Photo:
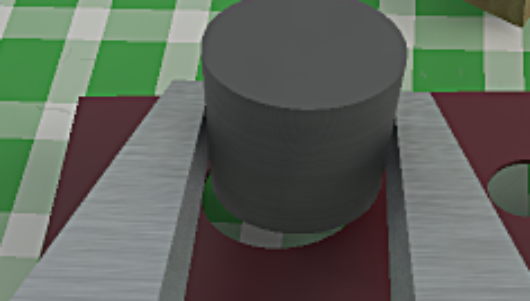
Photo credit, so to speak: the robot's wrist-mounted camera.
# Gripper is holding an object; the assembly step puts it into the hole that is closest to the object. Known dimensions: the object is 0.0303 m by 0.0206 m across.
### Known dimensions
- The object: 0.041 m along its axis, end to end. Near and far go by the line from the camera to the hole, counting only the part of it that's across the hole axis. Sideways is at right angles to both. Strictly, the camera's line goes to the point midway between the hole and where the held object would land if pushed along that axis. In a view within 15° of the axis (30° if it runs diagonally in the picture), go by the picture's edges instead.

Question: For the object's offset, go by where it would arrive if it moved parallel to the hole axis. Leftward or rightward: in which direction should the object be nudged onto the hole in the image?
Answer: Leftward

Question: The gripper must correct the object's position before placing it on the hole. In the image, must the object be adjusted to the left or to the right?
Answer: To the left

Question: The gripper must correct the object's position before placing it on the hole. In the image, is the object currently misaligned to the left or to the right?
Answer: To the right

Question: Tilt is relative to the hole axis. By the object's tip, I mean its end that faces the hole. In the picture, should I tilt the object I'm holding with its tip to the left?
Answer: No

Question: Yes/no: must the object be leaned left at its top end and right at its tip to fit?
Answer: yes

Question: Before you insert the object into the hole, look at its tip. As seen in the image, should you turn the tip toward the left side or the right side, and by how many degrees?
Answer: The right side, 11 degrees
